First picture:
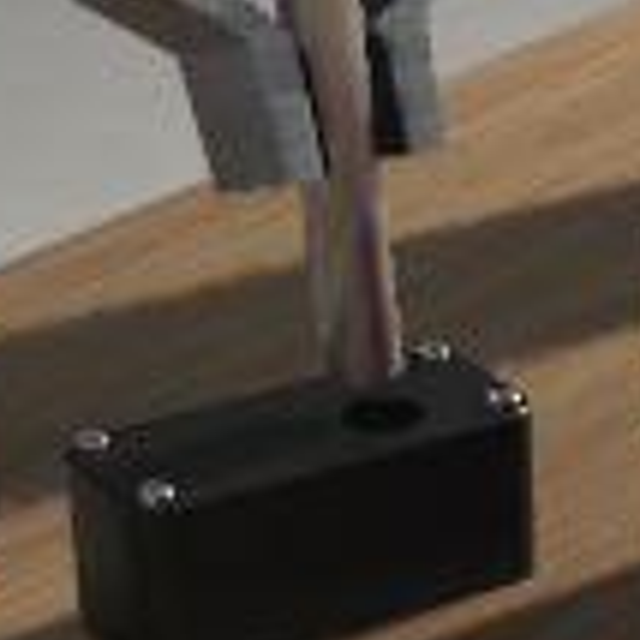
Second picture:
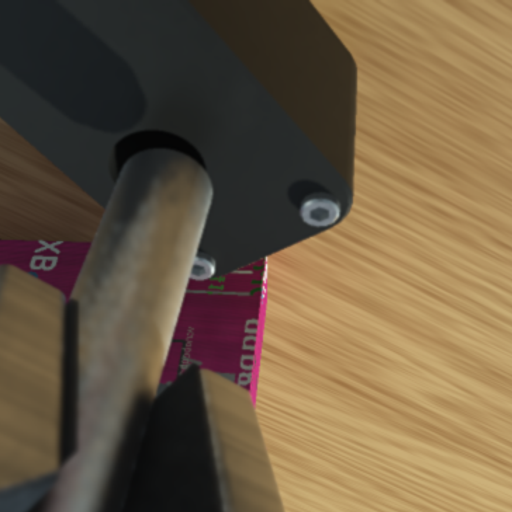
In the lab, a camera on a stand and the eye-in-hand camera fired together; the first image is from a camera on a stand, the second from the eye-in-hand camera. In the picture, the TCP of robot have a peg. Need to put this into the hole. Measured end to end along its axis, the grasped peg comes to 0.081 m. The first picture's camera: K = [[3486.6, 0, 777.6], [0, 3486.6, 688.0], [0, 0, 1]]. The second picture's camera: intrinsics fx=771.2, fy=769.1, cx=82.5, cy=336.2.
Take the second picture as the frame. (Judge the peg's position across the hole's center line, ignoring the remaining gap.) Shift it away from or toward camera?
Away
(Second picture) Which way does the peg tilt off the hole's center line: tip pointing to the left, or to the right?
right
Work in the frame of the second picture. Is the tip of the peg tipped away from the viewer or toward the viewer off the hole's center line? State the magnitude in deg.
2° away
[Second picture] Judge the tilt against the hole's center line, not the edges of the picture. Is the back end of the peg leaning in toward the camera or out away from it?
toward
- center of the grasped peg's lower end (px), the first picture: (364, 378)
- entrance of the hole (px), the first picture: (380, 414)
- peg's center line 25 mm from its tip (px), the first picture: (348, 248)
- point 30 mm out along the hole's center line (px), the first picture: (371, 254)
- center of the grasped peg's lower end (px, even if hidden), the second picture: (167, 180)
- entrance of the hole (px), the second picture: (156, 169)
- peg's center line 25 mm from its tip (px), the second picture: (125, 302)
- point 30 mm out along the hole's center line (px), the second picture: (118, 319)
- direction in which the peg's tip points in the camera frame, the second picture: [0.28, -0.75, 0.59]
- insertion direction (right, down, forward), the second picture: [0.22, -0.79, 0.57]
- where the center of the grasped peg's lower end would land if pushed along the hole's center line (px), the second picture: (173, 155)
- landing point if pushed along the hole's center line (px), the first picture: (366, 407)
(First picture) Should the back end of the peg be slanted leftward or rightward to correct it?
It should be slanted rightward.
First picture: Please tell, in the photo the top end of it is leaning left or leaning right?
left
